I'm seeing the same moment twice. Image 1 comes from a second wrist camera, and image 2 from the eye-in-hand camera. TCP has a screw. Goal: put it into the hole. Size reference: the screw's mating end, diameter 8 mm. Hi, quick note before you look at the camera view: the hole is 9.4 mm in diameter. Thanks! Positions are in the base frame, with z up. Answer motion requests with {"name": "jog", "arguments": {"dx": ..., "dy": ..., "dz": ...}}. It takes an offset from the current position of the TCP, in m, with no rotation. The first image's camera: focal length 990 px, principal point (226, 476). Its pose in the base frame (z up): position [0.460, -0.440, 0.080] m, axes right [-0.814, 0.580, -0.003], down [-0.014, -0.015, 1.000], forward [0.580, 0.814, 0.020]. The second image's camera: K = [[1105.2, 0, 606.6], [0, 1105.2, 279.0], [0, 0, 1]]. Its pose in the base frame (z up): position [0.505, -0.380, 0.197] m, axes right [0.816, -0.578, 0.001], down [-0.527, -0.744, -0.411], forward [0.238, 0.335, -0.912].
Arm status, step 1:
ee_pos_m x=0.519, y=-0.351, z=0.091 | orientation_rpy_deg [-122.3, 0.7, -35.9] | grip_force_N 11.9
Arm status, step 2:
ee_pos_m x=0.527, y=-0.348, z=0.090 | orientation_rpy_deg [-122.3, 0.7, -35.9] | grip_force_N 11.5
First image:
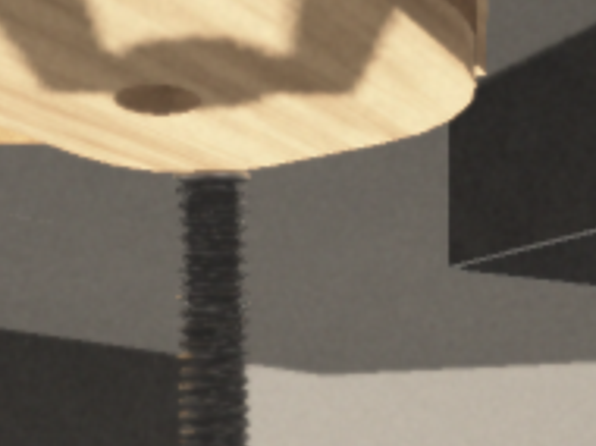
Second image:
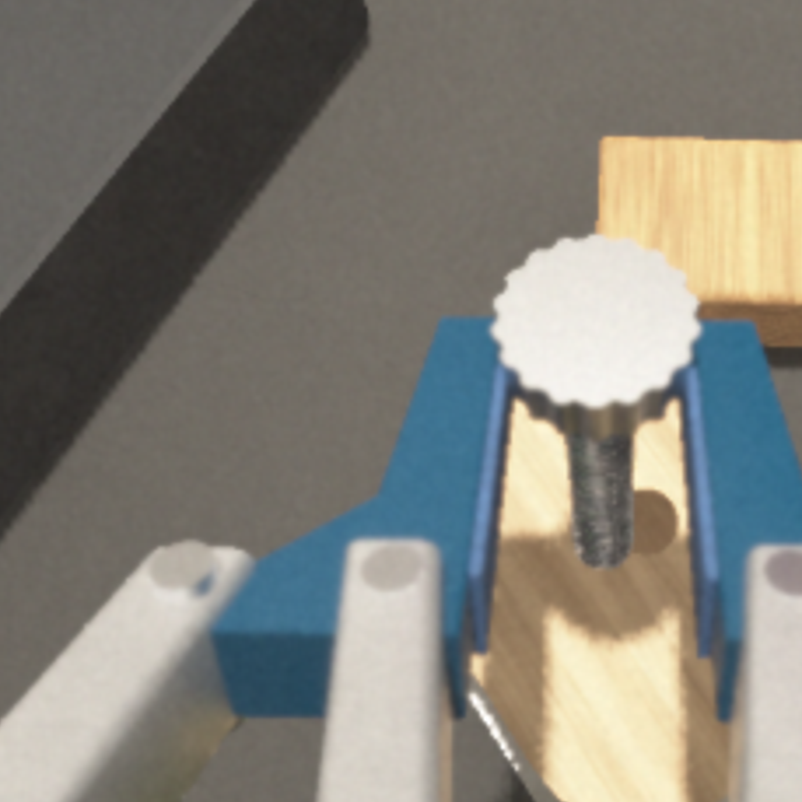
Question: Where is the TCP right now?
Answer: x=0.527, y=-0.348, z=0.090
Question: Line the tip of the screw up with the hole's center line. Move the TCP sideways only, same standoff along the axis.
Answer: {"name": "jog", "arguments": {"dx": 0.008, "dy": 0.001, "dz": 0.000}}
